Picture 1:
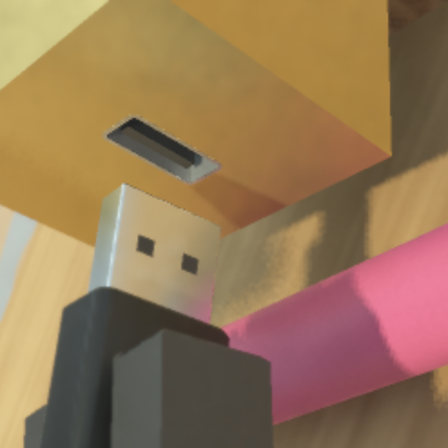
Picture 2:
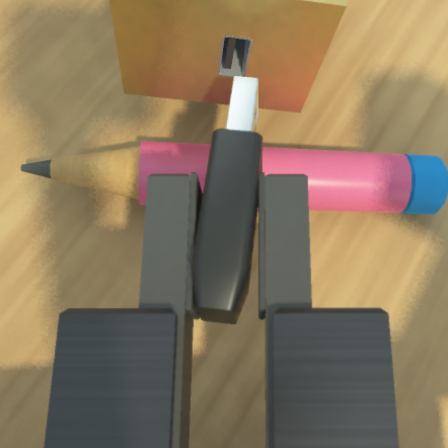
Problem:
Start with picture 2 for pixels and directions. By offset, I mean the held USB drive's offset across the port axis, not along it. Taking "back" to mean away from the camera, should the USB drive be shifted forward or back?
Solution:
back

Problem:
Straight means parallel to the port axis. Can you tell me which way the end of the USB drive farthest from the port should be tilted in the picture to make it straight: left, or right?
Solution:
Right

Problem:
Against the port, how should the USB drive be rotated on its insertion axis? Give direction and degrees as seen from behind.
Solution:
Clockwise 8°

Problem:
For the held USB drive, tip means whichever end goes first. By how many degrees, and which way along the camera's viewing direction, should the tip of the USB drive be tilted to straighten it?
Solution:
2° toward the camera

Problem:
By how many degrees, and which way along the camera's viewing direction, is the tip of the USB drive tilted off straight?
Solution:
2° away from the camera

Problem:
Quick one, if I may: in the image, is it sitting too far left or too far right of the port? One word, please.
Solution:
right

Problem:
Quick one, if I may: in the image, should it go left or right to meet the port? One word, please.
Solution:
left
